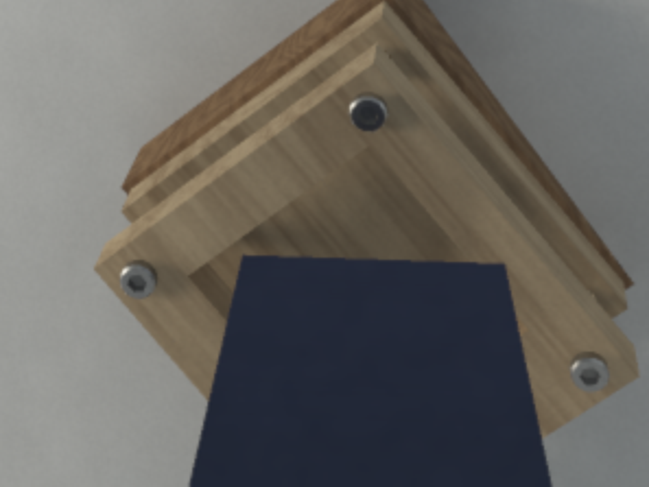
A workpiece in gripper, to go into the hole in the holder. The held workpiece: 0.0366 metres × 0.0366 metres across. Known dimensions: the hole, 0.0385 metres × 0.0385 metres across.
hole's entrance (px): [355, 302]
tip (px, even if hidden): [371, 389]
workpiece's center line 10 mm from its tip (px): [371, 433]
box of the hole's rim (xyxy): [187, 144, 528, 454]
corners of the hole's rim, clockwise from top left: [187, 276], [370, 144], [528, 330], [341, 454]
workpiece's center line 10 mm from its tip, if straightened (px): [365, 444]
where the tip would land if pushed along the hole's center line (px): [384, 284]
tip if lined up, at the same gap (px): [339, 410]
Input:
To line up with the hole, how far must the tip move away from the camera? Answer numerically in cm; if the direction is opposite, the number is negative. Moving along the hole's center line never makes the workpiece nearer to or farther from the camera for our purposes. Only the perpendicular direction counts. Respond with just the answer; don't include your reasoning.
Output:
0.4
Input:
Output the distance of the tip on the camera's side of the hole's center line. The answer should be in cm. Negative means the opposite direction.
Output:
0.4
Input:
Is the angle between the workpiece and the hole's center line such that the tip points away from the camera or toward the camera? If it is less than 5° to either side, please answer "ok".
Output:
away
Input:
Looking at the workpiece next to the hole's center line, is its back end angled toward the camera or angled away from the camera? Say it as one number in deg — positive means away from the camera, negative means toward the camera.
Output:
-10
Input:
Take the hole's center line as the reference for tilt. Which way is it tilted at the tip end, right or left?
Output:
left
